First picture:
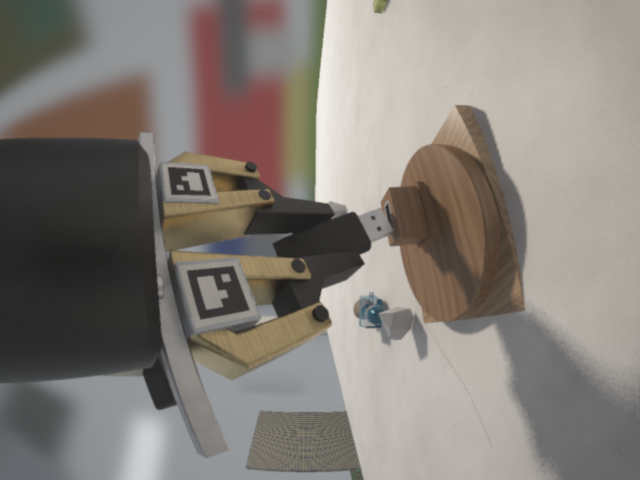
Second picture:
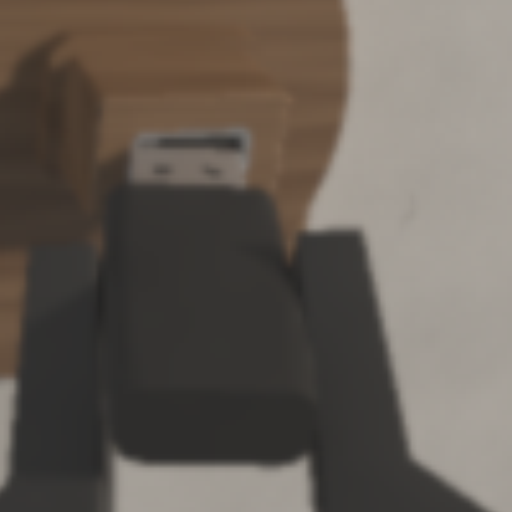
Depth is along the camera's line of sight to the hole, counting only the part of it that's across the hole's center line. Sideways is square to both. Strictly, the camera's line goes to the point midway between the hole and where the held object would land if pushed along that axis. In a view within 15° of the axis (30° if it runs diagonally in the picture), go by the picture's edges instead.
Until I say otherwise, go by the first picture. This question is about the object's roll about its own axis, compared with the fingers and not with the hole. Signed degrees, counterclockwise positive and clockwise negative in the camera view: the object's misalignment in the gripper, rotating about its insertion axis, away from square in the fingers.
-8°
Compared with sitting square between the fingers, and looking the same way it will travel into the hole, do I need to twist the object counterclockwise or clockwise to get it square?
counterclockwise
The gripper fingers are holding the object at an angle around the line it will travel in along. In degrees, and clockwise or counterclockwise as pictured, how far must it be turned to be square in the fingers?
8 degrees, counterclockwise
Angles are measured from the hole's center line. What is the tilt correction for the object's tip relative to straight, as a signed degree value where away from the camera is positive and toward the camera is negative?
-7°
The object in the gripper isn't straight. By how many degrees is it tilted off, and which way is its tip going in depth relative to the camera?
7°, tip away from the camera
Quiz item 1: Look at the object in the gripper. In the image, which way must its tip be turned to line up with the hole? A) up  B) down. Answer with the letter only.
B
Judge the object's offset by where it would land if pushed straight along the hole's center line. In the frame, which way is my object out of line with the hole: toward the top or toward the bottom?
bottom
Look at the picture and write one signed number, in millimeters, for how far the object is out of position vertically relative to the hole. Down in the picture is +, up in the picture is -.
+1.3 mm
